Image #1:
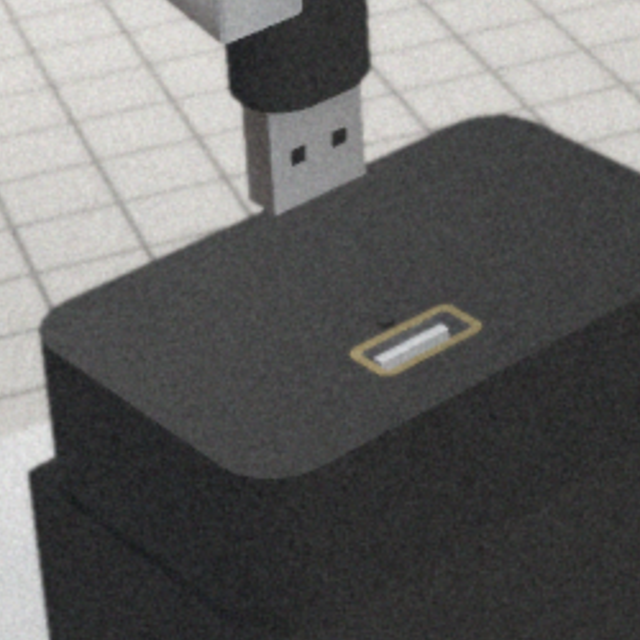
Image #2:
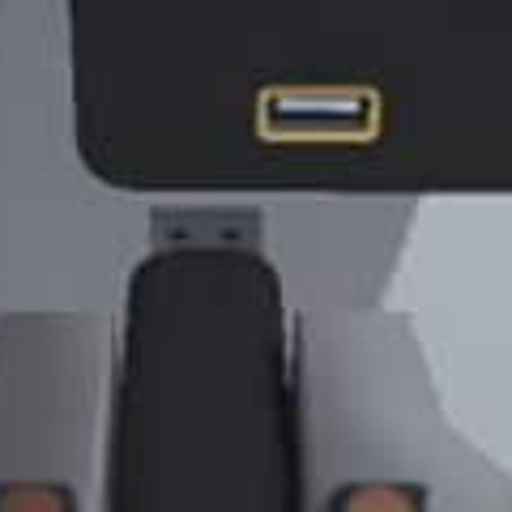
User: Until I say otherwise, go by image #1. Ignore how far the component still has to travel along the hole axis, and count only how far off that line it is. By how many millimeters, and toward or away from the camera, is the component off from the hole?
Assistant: 9 mm toward the camera.

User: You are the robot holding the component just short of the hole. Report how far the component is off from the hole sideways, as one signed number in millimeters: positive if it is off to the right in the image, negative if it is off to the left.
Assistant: -10 mm

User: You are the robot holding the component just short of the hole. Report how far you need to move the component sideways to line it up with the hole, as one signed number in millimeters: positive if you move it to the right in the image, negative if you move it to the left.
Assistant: +10 mm
